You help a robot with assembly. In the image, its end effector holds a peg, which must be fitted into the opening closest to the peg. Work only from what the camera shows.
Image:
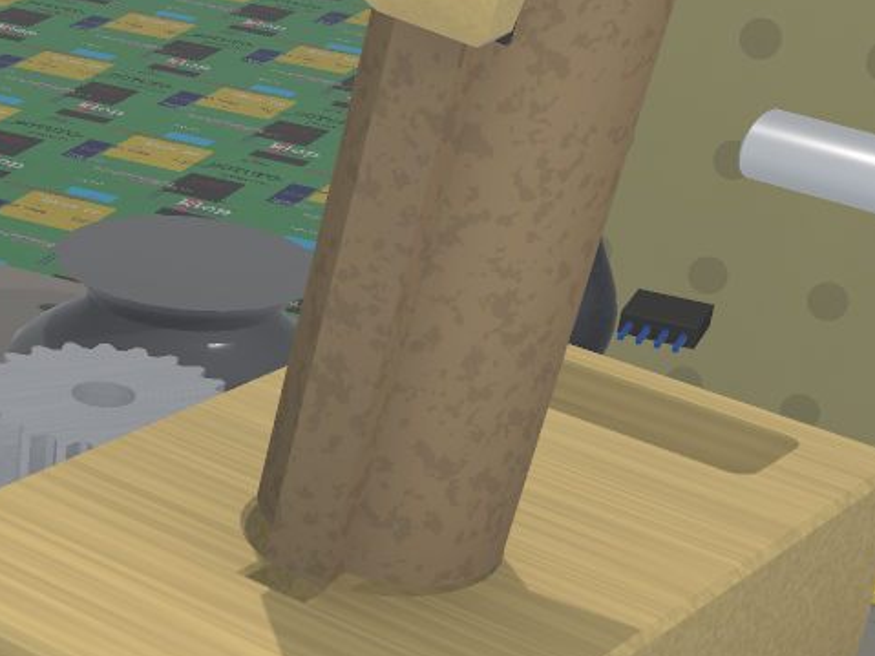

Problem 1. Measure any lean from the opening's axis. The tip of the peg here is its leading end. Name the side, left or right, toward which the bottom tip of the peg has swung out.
left
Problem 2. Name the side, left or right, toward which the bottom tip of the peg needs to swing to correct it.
right
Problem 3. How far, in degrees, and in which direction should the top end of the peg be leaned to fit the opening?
5.6° to the left
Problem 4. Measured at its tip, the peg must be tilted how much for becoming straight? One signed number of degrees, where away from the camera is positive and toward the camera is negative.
-3.3°
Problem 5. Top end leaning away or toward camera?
toward
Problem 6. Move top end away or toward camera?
away
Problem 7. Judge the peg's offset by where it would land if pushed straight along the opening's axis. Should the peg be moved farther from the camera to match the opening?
Yes
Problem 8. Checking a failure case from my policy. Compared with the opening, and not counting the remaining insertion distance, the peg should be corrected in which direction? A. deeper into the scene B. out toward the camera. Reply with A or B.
A
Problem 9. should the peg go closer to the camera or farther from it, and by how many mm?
farther from the camera, 3 mm
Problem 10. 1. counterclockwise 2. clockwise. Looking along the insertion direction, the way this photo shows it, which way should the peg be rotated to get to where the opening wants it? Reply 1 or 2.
2
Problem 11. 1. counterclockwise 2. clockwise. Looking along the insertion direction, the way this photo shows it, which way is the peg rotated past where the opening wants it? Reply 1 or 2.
1
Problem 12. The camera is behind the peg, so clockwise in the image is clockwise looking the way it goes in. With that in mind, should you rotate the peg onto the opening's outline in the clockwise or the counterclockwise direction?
Rotate it in the clockwise direction.
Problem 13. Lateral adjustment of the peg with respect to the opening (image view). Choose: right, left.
Left
